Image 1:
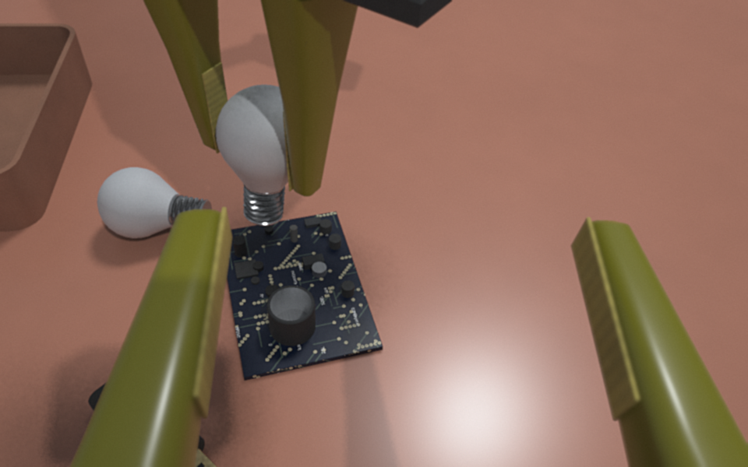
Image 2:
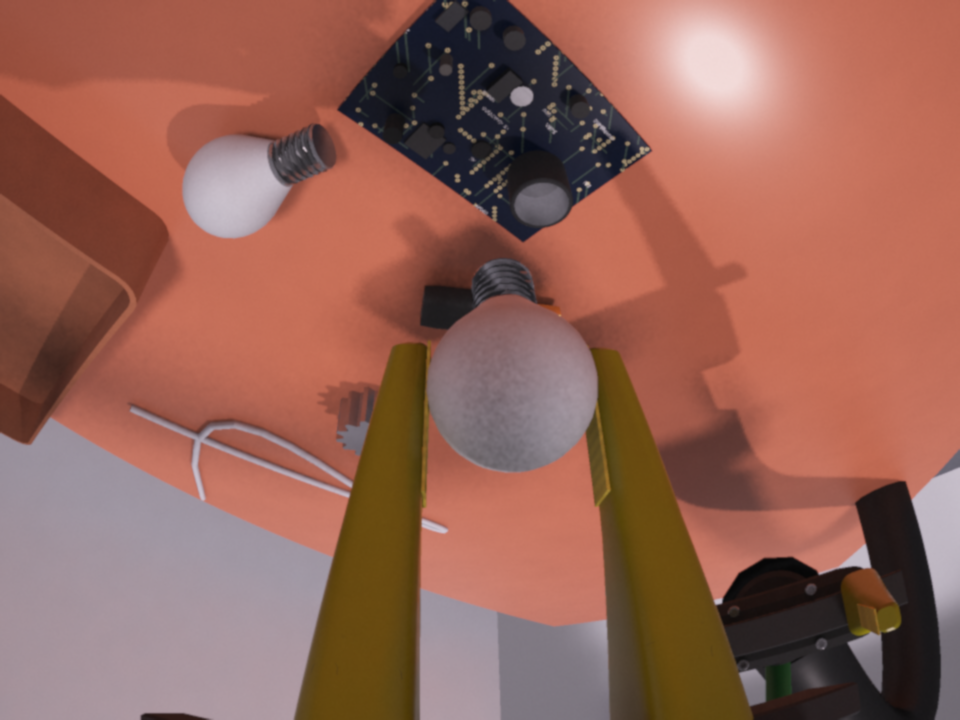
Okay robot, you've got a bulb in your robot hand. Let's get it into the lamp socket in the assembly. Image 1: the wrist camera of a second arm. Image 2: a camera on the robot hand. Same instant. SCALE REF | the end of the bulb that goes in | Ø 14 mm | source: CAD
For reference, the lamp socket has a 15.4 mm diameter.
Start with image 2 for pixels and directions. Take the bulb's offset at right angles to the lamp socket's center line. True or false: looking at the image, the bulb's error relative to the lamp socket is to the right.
False
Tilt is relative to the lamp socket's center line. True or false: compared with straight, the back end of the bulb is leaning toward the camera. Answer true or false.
true
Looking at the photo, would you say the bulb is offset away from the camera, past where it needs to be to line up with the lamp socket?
No
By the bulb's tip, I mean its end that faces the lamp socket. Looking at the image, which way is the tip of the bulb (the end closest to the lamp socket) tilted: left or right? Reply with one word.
left
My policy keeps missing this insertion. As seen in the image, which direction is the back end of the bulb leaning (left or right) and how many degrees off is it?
Right, 2 degrees
